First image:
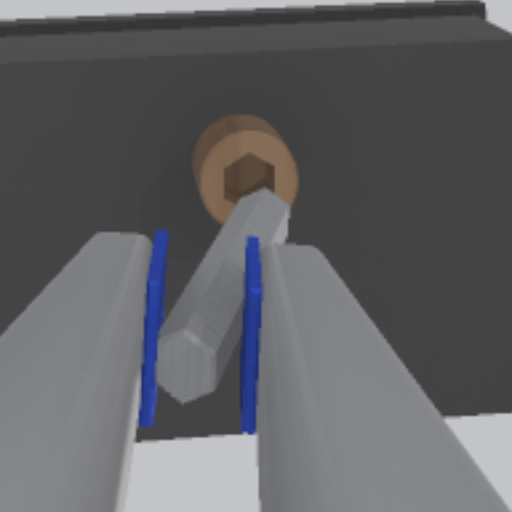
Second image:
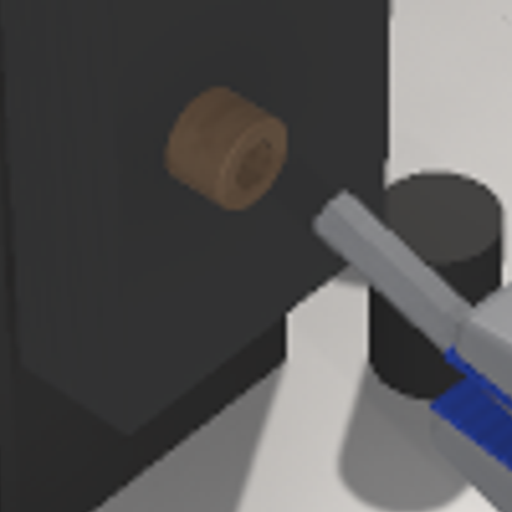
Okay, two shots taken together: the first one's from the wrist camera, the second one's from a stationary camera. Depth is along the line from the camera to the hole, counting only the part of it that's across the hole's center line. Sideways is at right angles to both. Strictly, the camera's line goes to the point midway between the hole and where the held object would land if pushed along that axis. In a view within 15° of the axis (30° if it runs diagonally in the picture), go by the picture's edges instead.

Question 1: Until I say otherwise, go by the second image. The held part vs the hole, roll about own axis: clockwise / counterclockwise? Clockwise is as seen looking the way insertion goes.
Clockwise
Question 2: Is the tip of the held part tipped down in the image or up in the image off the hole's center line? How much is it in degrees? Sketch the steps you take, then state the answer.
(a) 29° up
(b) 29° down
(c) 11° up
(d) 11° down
Tip at (328, 209)
20 mm back along its center line: (440, 313)
If it were straight, that would be at (445, 281)
The difference has a component of 30.3 px down in the image
At about 7.82 px/mm, that's 30.3 / 7.82 = 3.9 mm
Its tail end leans asin(3.9 / 20) = 11° that way, so its tip points up in the image
So: c
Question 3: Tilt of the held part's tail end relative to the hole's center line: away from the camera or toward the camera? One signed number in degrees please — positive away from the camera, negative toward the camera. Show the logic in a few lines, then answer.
If it were straight, the held part would be seen about 61° from end-on
It's seen about 78° from end-on
Its tail end leans 78 - 61 = 17° away from the camera, so its tip points toward the camera
So: 17
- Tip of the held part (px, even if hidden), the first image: (264, 214)
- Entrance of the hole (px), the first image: (249, 182)
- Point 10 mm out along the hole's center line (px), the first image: (261, 206)
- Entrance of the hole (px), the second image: (254, 165)
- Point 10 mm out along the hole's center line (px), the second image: (311, 200)
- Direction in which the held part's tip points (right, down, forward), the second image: [-0.71, -0.67, 0.21]
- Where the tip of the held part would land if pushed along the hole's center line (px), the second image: (256, 164)
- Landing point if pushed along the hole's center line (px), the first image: (249, 184)
